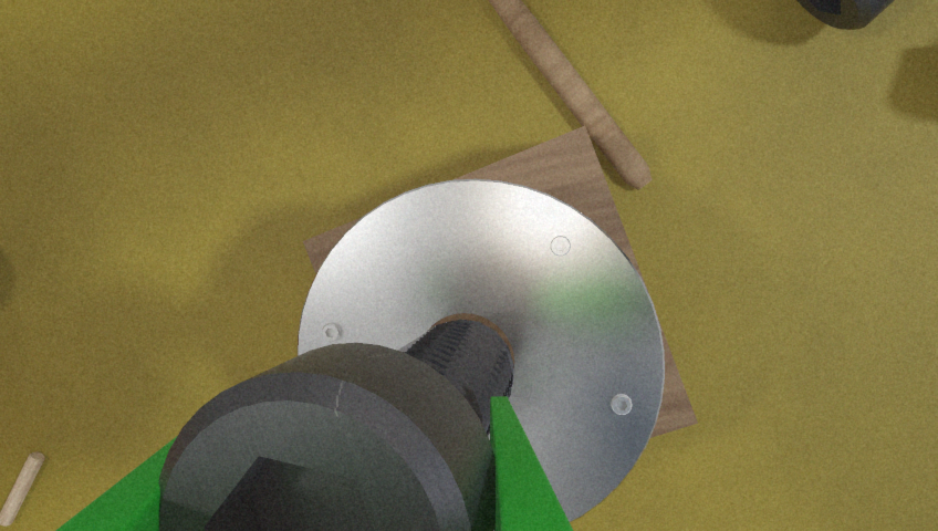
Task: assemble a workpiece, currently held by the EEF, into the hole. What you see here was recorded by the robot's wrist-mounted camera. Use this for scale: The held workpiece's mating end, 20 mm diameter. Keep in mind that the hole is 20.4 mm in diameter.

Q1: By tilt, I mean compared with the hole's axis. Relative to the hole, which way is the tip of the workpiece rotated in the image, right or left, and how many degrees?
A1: Right, 3 degrees
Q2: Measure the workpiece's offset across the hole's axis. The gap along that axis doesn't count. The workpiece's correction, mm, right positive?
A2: -1.8 mm
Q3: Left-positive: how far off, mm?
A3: -1.8 mm
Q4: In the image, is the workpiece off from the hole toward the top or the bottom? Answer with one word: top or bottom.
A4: top
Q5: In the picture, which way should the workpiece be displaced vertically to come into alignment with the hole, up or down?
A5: Down
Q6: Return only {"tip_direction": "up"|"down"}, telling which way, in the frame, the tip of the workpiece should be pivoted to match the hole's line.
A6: {"tip_direction": "up"}
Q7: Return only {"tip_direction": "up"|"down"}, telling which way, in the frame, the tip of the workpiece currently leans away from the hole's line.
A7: {"tip_direction": "down"}
